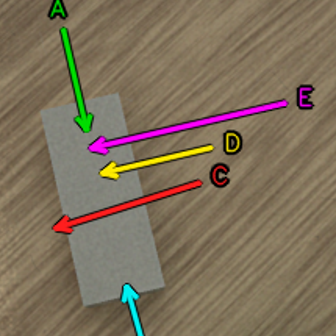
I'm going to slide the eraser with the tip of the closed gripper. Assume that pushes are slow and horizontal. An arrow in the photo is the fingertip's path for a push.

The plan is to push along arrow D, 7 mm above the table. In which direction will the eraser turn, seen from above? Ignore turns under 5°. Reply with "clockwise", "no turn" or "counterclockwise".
counterclockwise
